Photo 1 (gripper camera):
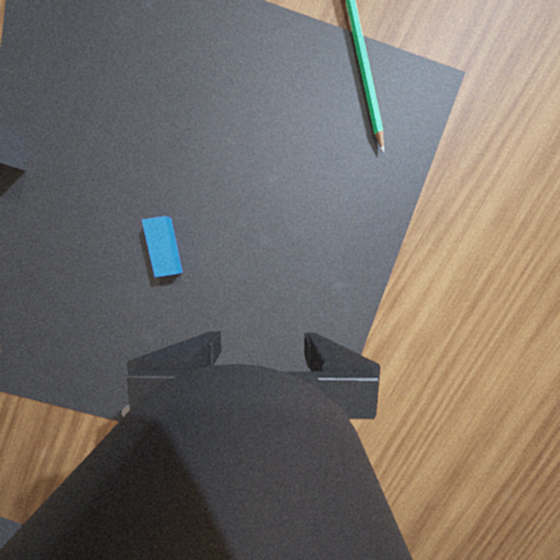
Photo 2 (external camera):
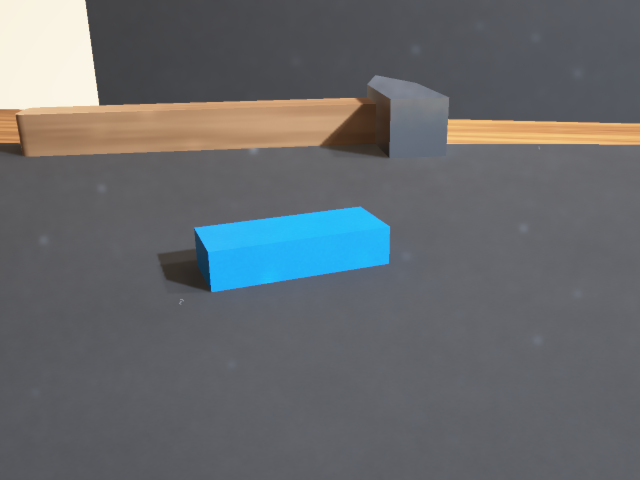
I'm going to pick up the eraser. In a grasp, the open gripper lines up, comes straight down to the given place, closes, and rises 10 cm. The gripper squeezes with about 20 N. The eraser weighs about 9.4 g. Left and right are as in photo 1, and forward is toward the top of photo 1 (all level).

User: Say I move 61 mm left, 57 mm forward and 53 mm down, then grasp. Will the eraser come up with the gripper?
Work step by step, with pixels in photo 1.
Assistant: Open fingertips: [167, 258] and [231, 259]
Their height above the table: 8 mm
Way in: a finger hits the eraser at [165, 266].
Answer: No.

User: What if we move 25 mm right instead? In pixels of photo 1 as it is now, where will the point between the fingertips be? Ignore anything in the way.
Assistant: [297, 341]

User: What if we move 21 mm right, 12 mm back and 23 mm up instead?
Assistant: [294, 376]
